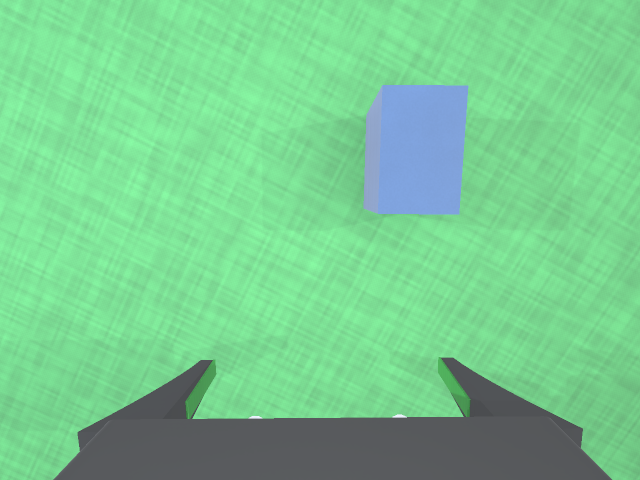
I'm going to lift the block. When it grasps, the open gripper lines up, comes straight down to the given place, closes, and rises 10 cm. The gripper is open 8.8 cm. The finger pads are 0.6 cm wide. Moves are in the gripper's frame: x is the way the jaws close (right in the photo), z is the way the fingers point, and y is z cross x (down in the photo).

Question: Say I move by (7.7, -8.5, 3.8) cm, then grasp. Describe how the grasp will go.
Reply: A finger hits the block on the way in.

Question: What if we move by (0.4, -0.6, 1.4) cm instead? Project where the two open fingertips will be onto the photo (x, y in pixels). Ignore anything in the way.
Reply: (234, 337) and (435, 335)

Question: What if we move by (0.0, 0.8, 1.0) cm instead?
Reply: (224, 372) and (429, 370)

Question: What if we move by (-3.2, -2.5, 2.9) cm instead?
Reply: (165, 287) and (350, 284)

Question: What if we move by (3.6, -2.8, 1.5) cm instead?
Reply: (305, 285) and (511, 283)

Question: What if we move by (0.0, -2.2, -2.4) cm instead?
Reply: (186, 342) and (466, 338)
